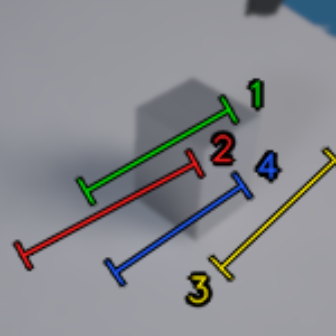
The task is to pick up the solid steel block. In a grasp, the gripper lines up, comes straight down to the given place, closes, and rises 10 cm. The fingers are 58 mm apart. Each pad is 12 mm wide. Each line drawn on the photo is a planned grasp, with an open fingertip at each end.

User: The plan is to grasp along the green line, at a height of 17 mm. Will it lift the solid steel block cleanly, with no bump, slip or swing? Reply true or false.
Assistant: true
